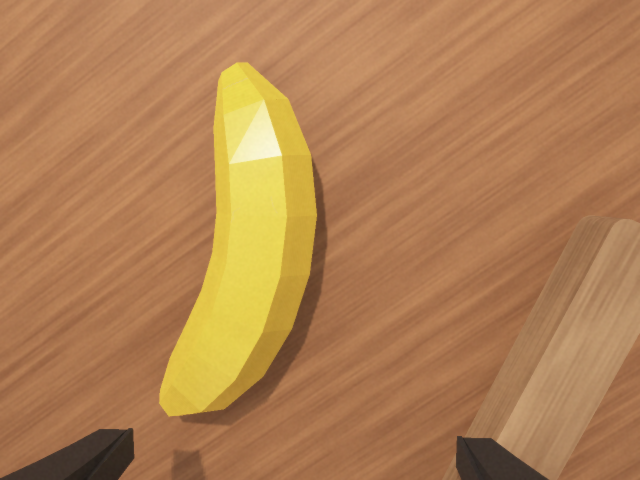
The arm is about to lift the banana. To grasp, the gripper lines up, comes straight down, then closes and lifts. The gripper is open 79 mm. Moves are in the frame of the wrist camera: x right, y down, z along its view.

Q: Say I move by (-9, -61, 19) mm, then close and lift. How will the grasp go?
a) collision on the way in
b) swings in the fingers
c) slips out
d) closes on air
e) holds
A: e
